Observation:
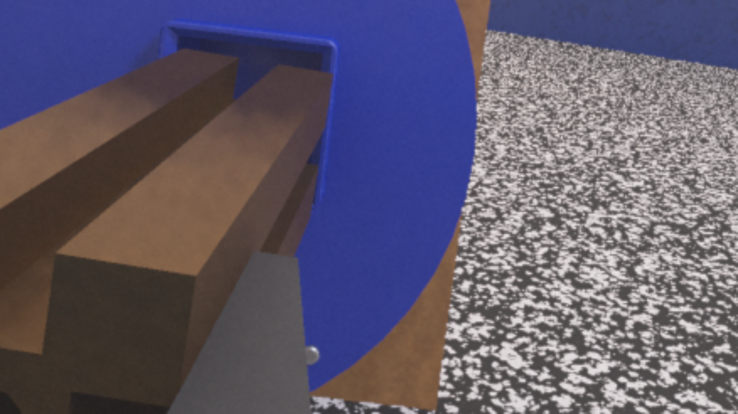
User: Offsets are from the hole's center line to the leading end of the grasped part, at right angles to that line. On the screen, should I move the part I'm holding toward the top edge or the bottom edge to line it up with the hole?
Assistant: top
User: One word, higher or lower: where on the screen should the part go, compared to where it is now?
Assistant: higher
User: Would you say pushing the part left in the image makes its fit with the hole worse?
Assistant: No
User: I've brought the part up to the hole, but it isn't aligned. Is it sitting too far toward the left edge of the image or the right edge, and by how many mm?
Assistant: The right edge, 2.9 mm
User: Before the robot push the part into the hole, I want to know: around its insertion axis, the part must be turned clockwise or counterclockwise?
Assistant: Counterclockwise
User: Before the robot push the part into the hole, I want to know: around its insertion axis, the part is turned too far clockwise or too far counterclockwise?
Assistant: Too far clockwise
